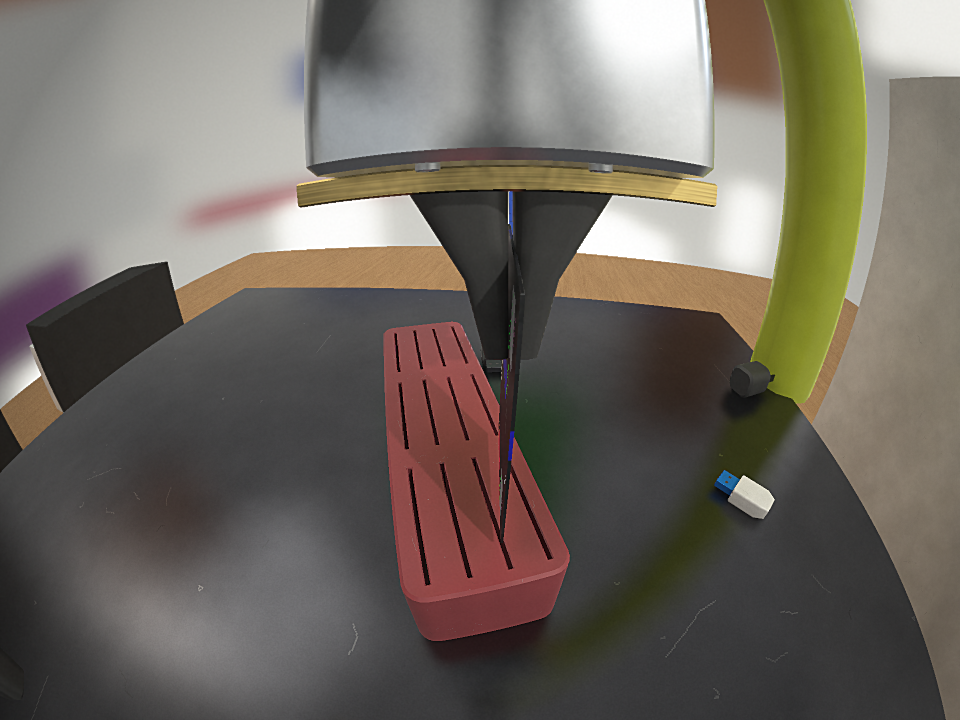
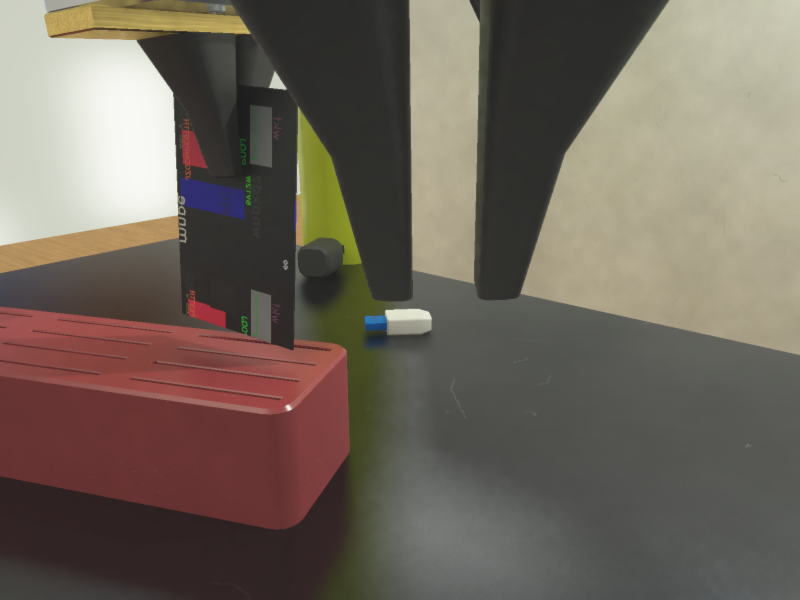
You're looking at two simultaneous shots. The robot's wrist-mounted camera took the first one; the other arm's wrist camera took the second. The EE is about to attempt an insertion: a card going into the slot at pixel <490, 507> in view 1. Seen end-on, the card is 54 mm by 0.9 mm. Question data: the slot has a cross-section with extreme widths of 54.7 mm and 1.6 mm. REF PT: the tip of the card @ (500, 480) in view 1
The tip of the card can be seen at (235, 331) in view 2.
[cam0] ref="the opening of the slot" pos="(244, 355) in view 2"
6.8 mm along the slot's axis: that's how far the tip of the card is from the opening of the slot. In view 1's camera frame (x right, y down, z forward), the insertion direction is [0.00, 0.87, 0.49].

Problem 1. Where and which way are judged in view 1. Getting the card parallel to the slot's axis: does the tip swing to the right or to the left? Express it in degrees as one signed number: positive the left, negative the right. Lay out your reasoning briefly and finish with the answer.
Tip at (500, 480)
50 mm back along its center line: (507, 371)
If it were straight, that would be at (504, 364)
The difference has a component of 3.3 px to the right
At about 3.44 px/mm, that's 3.3 / 3.44 = 1.0 mm
Its top leans asin(1.0 / 50) = 1° that way, so its tip points to the left
Answer: -1
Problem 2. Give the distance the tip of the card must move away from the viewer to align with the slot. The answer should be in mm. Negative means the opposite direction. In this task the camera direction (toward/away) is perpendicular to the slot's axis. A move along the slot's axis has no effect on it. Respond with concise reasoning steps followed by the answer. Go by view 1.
View 1: tip at (500, 480), slot at (490, 507)
View 2: tip at (235, 331), slot at (244, 355)
Let g be the gap along the axis, d the offset away from view 1's camera, and s the offset to the right in view 1
s ≈ 3.6 mm
In view 1 it looks 10.0 mm out along the axis: 0.62 g + 0.78 d - 0.02 s = 10.0
In view 2 it looks 9.3 mm out along the axis: 0.93 g + 0.28 d + 0.26 s = 9.3
Solving: g = 6.7 mm, d = 7.6 mm
Answer: -7.6
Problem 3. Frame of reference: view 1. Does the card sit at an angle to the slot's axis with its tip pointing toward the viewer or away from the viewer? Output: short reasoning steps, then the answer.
Tip at (500, 480)
50 mm back along its center line: (507, 371)
If it were straight, that would be at (504, 364)
The difference has a component of 6.3 px toward the viewer
At about 1.76 px/mm, that's 6.3 / 1.76 = 3.6 mm
Its top leans asin(3.6 / 50) = 4° that way, so its tip points away from the viewer
Answer: Away
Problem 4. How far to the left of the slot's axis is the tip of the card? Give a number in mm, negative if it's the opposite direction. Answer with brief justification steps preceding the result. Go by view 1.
Tip at (500, 480), slot at (490, 507)
Gap along the axis ≈ 6.8 mm
Pushed straight in, it lands at (500, 492)
Its miss has a component of 9.6 px to the right
Scale that way ≈ 2.66 px/mm
Offset = 9.6 / 2.66 = 3.6 mm
Answer: -3.6
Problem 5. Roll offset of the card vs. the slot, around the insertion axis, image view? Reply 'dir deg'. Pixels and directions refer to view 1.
cw 15
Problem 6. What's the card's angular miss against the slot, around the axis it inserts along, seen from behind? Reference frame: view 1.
15 degrees clockwise
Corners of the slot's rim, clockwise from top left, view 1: (472, 459), (476, 458), (512, 565), (508, 567)
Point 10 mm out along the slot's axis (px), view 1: (490, 489)
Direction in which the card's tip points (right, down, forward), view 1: [-0.02, 0.83, 0.55]
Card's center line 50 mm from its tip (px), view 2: (233, 194)
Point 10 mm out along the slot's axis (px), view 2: (242, 329)
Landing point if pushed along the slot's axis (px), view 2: (236, 348)
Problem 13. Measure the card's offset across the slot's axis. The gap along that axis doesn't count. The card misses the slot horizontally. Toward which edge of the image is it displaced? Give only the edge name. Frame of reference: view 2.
left
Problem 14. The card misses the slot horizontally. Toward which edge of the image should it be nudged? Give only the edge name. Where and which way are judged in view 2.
right
